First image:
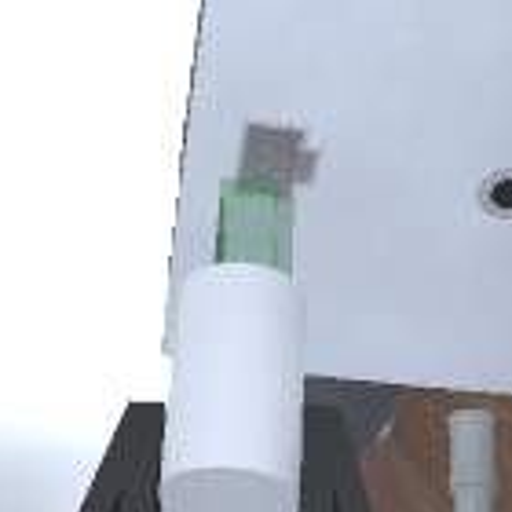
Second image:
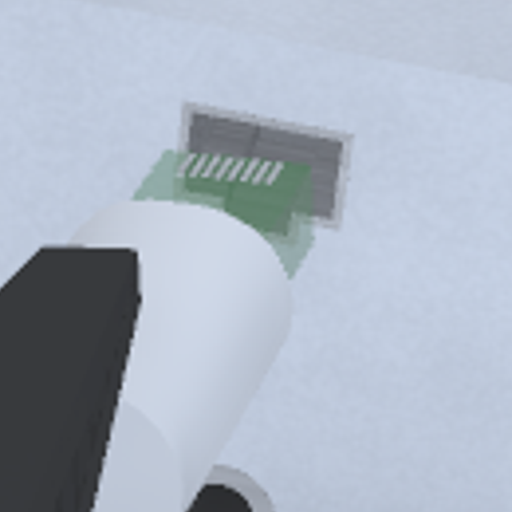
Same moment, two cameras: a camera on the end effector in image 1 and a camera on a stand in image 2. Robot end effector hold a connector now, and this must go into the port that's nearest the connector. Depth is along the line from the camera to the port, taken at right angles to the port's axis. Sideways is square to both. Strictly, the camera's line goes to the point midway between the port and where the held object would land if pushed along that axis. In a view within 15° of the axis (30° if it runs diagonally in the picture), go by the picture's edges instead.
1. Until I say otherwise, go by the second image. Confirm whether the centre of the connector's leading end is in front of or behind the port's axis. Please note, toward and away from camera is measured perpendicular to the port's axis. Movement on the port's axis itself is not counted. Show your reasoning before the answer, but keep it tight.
The second image: tip at [240, 194], port at [262, 166]
The first image: tip at [250, 206], port at [269, 162]
Let g be the gap along the axis, d the offset away from the second image's camera, and s the offset to the right in the second image
s ≈ -0.6 mm
In the second image it looks 2.6 mm out along the axis: 0.5 g + 0.86 d = 2.6
In the first image it looks -2.1 mm across the axis (right is positive): 0.93 d + 0.36 s = -2.1
Solving: g = 8.7 mm, d = -2.0 mm
Answer: In front
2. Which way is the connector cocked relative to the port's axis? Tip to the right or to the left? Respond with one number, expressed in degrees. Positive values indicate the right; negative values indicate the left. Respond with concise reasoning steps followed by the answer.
Tip at [240, 194]
20 mm back along its center line: [159, 320]
If it were straight, that would be at [181, 324]
The difference has a component of 22.3 px to the left
At about 14.01 px/mm, that's 22.3 / 14.01 = 1.6 mm
Its tail end leans asin(1.6 / 20) = 5° that way, so its tip points to the right
Answer: 5
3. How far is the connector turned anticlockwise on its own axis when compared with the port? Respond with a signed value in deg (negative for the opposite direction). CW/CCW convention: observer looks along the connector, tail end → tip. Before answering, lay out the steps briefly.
Across its tip, its midline runs from [168, 186] to [313, 202]
Matched to the port, that would run from [168, 176] to [313, 212]
So it's rolled about 9° anticlockwise
Answer: 9
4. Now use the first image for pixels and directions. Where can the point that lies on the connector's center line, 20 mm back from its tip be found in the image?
[240, 338]
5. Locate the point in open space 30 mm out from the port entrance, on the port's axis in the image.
[259, 340]
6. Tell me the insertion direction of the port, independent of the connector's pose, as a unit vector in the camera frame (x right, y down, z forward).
[0.01, -0.64, 0.77]
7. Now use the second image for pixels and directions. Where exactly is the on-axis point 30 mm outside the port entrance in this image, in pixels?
[175, 358]
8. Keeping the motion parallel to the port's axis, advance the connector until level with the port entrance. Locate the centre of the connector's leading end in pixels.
[264, 142]
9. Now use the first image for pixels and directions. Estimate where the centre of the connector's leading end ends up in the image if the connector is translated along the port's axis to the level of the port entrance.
[253, 160]
